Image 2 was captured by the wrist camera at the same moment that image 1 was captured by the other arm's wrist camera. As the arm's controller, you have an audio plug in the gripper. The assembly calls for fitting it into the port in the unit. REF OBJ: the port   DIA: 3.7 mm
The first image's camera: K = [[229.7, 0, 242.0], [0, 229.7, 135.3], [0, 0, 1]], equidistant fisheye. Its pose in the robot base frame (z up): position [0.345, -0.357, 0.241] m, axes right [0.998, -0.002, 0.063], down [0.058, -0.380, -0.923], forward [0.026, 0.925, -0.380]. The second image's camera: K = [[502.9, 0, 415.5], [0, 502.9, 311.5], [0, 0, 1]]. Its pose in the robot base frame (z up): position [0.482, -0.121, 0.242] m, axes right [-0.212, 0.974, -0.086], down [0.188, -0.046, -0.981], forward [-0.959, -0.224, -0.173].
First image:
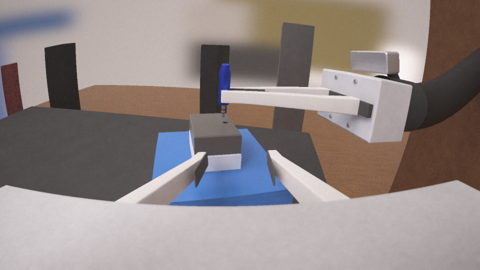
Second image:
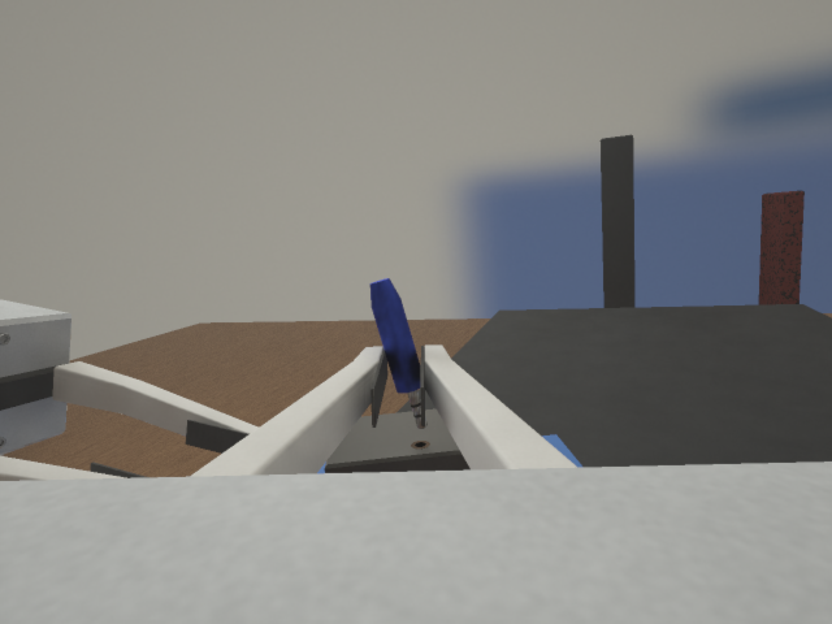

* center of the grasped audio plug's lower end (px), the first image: [223, 117]
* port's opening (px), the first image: [225, 122]
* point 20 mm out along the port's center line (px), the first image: [226, 101]
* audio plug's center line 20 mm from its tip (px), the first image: [223, 97]
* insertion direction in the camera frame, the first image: [-0.06, 0.92, 0.38]
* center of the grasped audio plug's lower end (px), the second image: [422, 427]
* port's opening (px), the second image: [420, 444]
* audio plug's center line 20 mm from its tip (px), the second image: [405, 369]
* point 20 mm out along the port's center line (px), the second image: [415, 385]
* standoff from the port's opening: 5.0 mm
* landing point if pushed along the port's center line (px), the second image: [424, 441]
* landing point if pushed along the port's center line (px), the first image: [222, 122]
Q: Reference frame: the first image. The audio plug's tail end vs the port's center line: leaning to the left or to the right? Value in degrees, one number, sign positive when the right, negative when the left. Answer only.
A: 0
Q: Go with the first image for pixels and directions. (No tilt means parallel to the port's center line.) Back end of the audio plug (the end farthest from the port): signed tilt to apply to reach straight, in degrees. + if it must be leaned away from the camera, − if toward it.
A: 11°
